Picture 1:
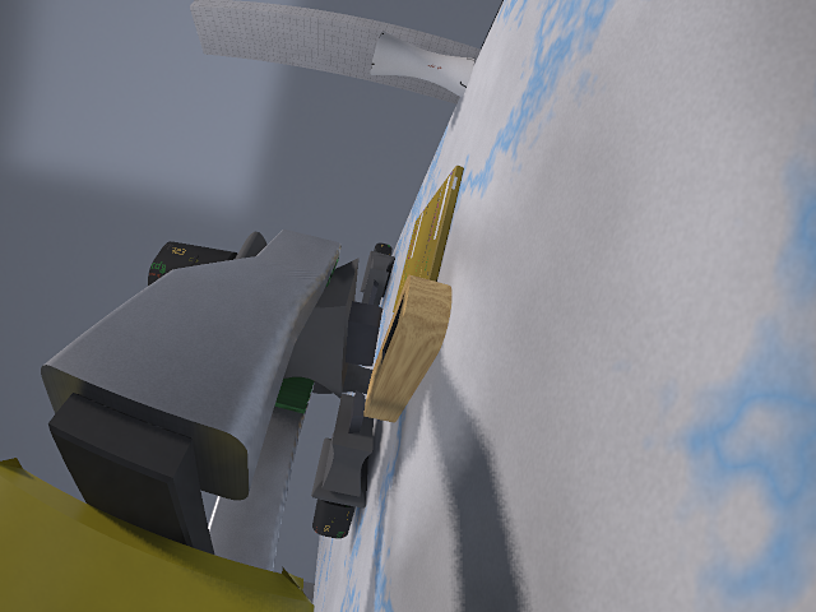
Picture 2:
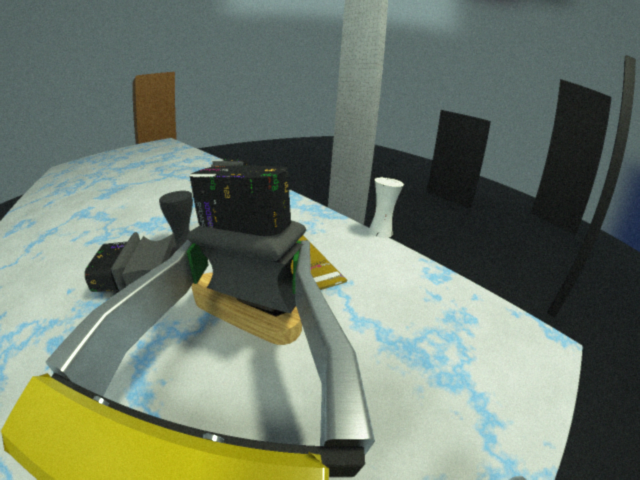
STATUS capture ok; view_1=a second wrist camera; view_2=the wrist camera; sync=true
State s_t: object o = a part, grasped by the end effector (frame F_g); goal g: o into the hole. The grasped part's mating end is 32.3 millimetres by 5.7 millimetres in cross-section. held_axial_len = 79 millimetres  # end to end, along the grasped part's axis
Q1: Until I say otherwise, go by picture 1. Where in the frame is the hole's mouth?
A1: [390, 334]

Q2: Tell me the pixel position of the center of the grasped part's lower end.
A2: [377, 342]

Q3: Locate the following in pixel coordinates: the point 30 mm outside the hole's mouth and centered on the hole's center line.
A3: [309, 314]

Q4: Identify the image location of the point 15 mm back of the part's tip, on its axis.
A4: [335, 334]

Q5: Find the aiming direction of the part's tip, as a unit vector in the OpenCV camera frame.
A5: [0.98, 0.18, 0.05]

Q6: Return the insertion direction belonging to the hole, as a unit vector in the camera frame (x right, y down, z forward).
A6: [0.96, 0.24, 0.12]

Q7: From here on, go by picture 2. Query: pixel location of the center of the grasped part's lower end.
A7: [256, 303]

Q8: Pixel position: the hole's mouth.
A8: [260, 304]

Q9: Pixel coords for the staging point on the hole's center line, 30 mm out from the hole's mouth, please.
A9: [257, 264]

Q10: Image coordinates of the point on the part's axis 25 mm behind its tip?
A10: [249, 268]

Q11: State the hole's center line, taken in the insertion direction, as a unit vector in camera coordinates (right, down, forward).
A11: [-0.07, 0.87, 0.50]

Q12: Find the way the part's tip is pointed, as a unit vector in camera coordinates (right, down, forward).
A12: [0.02, 0.88, 0.47]

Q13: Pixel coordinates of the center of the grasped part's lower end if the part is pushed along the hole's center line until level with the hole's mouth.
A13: [257, 308]

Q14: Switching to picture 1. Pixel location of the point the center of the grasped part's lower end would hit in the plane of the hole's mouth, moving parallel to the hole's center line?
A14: [389, 344]

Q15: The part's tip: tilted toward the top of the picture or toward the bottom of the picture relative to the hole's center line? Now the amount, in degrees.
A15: Up, 3.2°

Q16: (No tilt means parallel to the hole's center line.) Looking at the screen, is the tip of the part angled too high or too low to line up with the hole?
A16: Too high

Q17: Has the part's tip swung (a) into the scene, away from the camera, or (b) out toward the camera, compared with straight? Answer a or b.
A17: b

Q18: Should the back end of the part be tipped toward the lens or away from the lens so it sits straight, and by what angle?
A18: Toward the lens, 4.0°

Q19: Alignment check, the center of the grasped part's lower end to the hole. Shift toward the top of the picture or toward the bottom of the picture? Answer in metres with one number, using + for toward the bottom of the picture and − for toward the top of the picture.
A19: -0.0036

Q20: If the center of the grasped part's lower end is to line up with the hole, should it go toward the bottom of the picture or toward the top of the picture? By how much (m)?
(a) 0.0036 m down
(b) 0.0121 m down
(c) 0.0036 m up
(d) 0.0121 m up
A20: c

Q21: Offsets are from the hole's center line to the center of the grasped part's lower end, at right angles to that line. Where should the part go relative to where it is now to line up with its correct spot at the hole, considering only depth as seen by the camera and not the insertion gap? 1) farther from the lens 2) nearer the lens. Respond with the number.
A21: 1

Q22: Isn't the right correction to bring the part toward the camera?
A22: No

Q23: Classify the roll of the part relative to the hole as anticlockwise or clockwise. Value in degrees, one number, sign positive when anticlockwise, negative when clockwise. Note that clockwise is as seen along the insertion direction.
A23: 2.4
